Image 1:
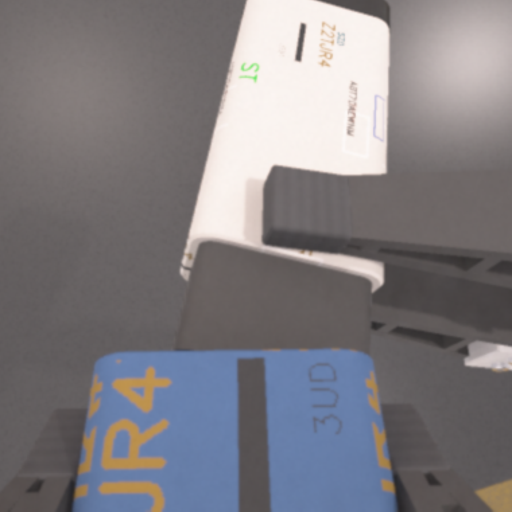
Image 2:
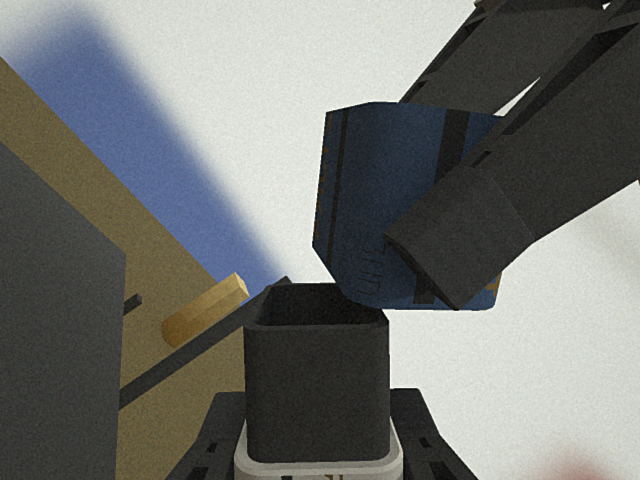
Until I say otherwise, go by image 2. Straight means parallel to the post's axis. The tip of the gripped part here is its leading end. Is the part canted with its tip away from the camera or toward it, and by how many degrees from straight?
Tip away from the camera, 8°

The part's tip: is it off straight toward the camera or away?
Away, by 8°.

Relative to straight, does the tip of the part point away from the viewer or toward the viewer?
away

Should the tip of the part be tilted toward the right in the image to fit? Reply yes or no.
yes

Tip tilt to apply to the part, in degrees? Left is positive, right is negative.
-8°

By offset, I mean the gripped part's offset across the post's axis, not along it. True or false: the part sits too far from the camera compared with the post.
True

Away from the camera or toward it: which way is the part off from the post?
away

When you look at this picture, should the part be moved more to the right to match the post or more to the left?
left
